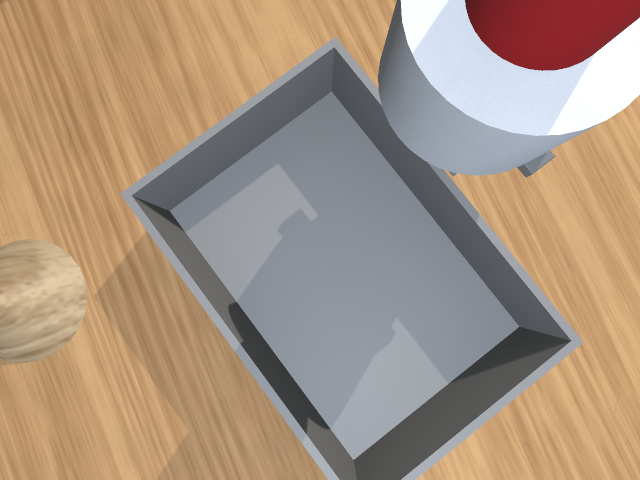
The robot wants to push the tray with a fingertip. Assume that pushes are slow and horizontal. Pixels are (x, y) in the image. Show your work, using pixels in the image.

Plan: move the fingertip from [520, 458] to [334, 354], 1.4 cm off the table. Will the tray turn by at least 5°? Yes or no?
Center of mass: [343, 267]
Looking along the push, its line passes 4.4 cm left of the center of mass.
Pushing on the left turns it clockwise.
Answer: Yes
